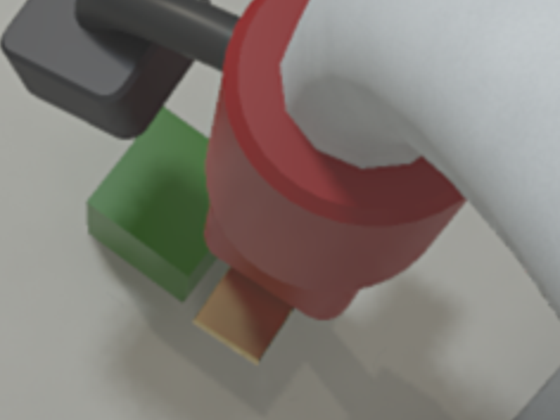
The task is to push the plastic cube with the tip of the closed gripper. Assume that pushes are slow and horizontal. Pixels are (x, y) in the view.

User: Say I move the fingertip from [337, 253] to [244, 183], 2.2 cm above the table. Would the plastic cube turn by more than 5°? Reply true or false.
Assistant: true
